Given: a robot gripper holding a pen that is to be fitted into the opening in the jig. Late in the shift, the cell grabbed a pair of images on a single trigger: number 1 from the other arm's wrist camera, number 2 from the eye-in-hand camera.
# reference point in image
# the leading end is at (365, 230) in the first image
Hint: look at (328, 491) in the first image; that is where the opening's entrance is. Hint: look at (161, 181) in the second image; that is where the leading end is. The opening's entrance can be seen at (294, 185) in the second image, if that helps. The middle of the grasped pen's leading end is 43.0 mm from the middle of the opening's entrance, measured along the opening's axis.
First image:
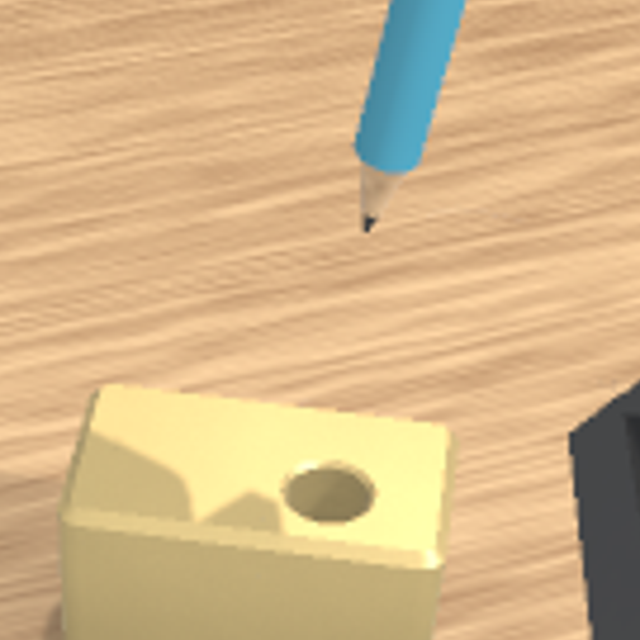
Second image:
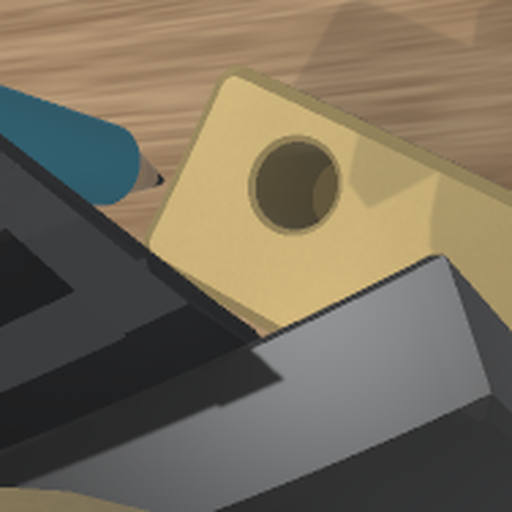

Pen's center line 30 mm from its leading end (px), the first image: (422, 23)
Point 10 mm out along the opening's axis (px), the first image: (333, 438)
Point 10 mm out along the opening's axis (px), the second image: (273, 180)
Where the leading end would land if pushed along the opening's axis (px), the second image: (277, 201)
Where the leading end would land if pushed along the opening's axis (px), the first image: (339, 478)
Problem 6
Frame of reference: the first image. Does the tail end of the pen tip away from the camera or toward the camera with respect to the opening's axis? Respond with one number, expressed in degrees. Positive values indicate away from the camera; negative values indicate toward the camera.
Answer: -1
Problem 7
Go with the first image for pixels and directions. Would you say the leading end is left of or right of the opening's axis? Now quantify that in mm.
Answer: Right, 2 mm
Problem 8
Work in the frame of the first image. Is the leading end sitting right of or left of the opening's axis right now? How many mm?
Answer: Right, 2 mm
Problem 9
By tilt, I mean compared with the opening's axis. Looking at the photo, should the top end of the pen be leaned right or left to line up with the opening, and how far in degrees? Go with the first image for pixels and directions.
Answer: Left, 8°
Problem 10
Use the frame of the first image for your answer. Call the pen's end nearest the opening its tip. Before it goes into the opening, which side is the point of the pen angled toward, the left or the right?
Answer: It's angled toward the left.
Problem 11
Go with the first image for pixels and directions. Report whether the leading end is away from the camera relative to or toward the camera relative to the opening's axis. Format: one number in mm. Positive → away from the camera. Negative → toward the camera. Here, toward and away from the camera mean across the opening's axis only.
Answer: 3
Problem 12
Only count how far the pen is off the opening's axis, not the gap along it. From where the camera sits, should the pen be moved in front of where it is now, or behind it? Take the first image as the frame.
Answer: in front
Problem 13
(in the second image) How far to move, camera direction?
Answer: 2 mm toward the camera.
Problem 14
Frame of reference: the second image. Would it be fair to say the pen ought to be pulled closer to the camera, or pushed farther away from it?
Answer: pulled
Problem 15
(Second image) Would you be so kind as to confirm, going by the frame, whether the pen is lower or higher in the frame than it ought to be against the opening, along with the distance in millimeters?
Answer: Lower, 3 mm
